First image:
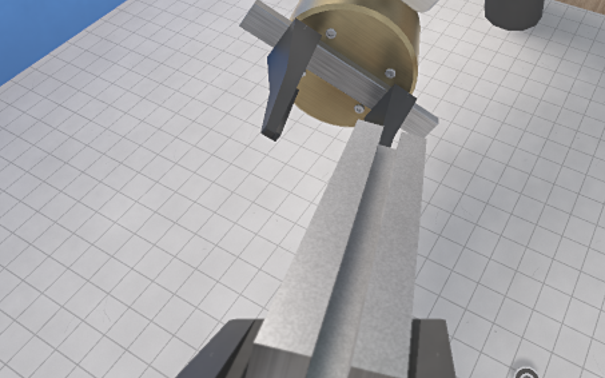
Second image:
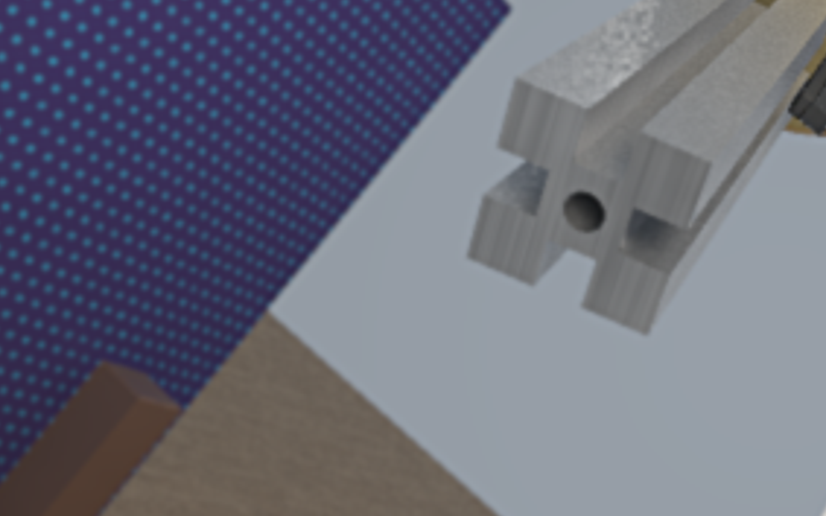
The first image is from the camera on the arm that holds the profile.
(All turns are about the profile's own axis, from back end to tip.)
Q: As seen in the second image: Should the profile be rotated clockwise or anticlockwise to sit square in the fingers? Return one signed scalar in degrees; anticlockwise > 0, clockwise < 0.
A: -17
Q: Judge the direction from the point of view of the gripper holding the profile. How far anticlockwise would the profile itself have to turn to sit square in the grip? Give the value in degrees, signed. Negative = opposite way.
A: 17
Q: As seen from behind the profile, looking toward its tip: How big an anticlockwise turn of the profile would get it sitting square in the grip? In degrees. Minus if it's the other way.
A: 17
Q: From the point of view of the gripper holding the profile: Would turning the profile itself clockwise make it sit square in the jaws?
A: no
